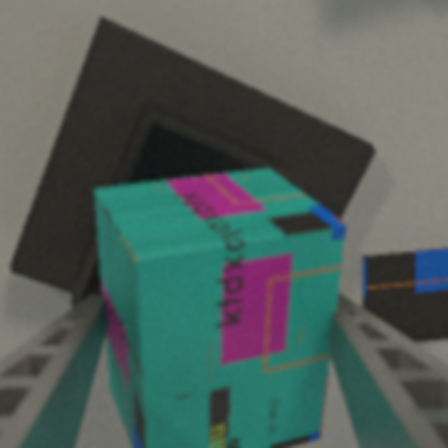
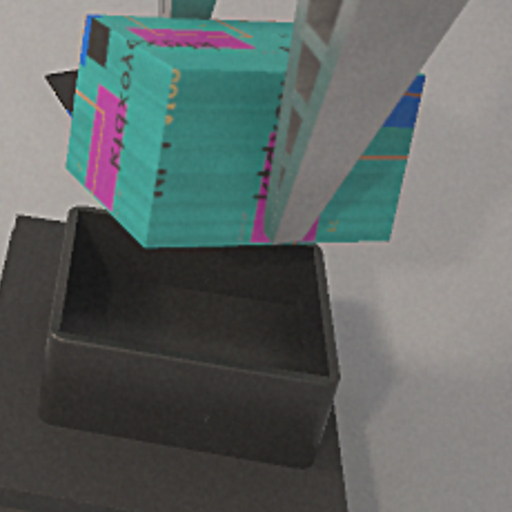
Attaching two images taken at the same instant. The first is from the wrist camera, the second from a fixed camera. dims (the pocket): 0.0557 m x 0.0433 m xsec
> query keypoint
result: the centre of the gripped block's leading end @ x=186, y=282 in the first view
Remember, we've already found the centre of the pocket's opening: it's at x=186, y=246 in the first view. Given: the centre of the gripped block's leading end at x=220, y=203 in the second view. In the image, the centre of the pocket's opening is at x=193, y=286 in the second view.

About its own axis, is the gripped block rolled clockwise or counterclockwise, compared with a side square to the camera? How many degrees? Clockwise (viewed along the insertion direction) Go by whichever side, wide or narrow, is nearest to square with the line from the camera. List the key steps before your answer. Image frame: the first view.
Across its leading end, its midline runs from x=102, y=297 to x=263, y=269
Square to the camera, that would run from x=116, y=332 to x=254, y=233
So it's rolled about 30° clockwise
=> Clockwise, 30°
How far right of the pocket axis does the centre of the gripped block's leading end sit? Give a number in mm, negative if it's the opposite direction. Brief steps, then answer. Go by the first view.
Leading end at x=186, y=282, pocket at x=186, y=246
Gap along the axis ≈ 24.5 mm
Pushed straight in, it lands at x=178, y=248
Its miss has a component of 8.0 px left
Scale that way ≈ 3.56 px/mm
Offset = 8.0 / 3.56 = 2.2 mm
=> -2.2
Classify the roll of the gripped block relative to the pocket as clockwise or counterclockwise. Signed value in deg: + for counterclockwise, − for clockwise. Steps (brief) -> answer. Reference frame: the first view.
Across its leading end, its midline runs from x=102, y=297 to x=263, y=269
Matched to the pocket, that would run from x=108, y=262 to x=254, y=300
So it's rolled about 25° counterclockwise
=> 25
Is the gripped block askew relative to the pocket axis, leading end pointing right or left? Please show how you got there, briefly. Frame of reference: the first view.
Leading end at x=186, y=282
30 mm back along its center line: x=233, y=349
If it were straight, that would be at x=199, y=340
The difference has a component of 31.7 px right
At about 4.86 px/mm, that's 31.7 / 4.86 = 6.5 mm
Its back end leans asin(6.5 / 30) = 13° that way, so its leading end points left
=> Left
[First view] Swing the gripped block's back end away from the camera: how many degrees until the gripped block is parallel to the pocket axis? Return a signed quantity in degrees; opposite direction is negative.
-9
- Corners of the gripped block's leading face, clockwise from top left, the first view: x=94, y=188, x=268, y=167, x=258, y=356, x=109, y=389
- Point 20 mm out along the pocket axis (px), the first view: x=193, y=272
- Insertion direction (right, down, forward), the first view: [-0.13, -0.37, 0.92]
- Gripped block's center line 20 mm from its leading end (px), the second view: x=236, y=113
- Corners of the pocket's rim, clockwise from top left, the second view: x=78, y=209, x=313, y=246, x=330, y=377, x=59, y=331
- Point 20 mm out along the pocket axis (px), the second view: x=209, y=214
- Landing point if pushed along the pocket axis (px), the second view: x=200, y=292
